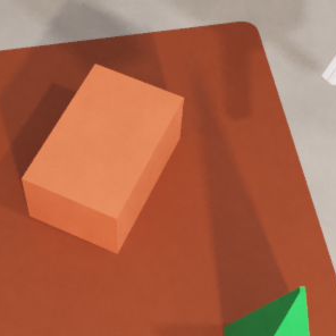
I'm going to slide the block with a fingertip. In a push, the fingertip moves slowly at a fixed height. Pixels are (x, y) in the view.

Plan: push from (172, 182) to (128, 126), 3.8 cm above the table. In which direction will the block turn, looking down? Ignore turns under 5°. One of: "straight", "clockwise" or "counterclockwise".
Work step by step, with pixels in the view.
In the view, it goes mostly up.
The center of mass is at (106, 157). Projected to the push's height, it's at (105, 144).
The push's line passes right of the center of mass.
Pushing up, right of the center of mass, turns it counterclockwise.
Answer: counterclockwise
